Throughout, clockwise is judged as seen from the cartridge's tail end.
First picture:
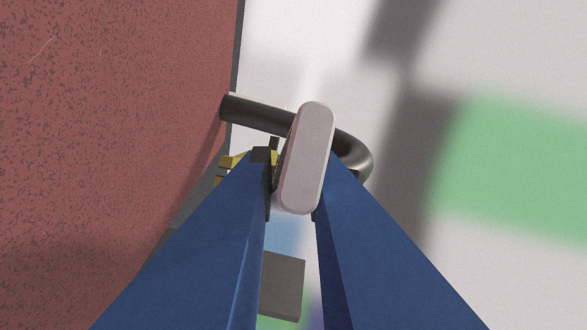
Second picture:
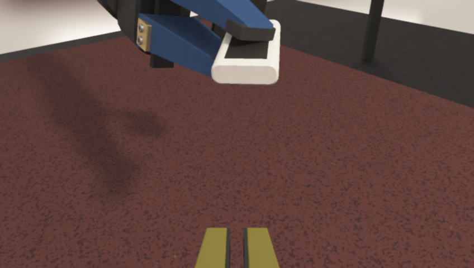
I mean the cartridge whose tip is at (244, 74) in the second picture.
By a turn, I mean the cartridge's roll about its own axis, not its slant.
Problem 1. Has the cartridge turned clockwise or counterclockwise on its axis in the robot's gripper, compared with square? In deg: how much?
14 deg clockwise
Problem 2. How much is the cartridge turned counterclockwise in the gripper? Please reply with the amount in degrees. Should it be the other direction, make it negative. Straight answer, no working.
-14
